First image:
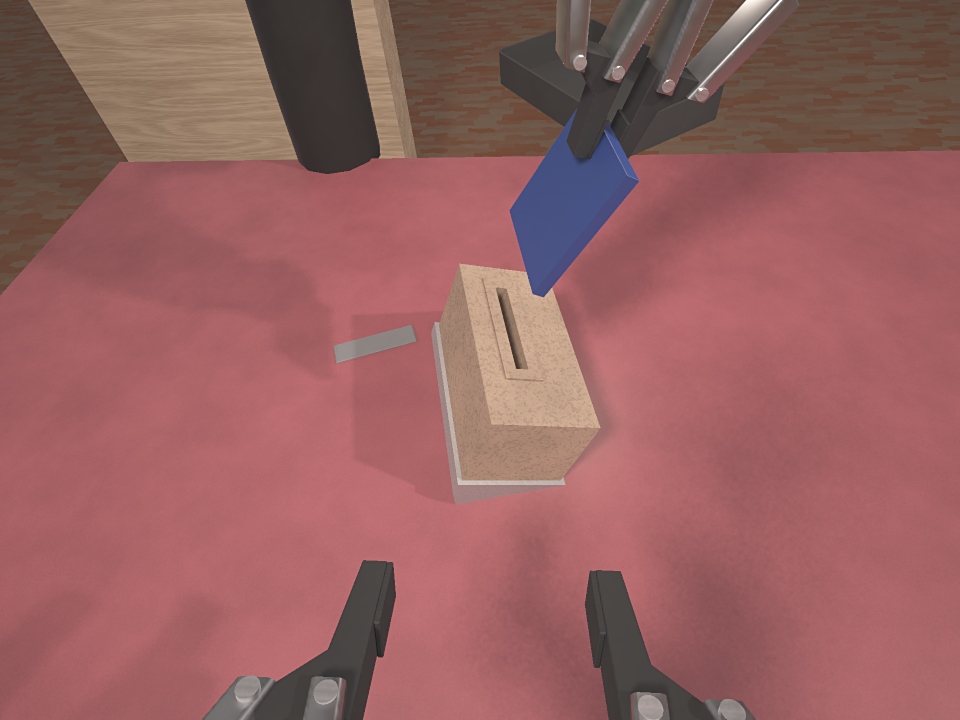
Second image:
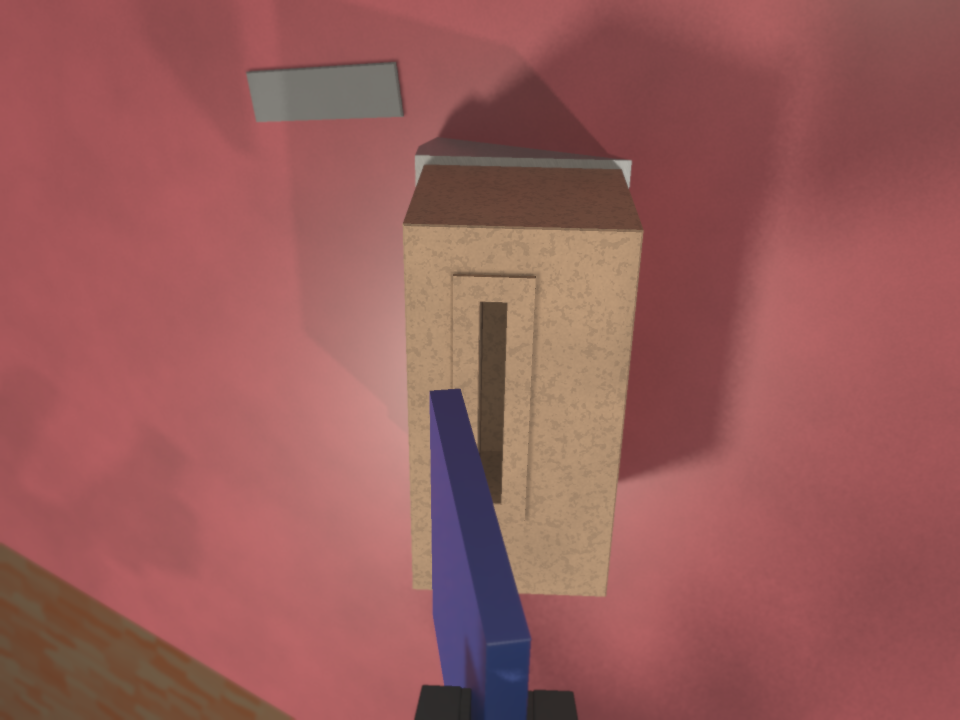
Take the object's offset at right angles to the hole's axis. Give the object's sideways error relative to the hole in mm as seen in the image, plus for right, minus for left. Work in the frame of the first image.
-8.6 mm

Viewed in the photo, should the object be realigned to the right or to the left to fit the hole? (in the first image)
Right

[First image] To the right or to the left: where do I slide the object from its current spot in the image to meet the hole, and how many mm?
To the right, 8.6 mm

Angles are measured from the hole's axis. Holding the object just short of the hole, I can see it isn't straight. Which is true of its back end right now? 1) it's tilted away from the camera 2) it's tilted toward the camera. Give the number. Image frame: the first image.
1

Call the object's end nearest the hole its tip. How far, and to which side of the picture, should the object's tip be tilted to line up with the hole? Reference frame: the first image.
11° to the right
